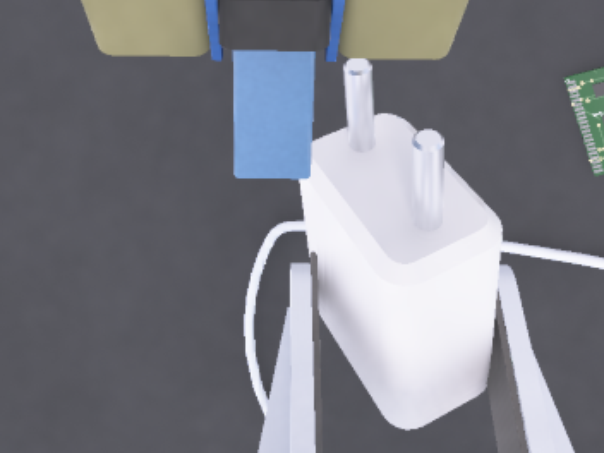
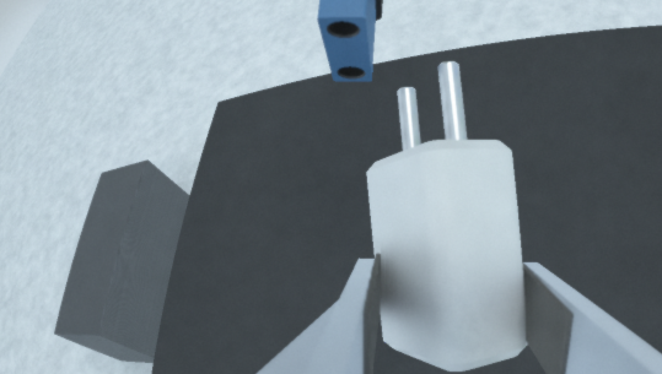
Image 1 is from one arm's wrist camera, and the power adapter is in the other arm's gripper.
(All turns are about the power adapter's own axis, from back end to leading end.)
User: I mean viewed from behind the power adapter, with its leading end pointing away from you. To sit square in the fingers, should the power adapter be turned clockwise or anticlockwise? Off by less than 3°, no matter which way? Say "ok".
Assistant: Anticlockwise
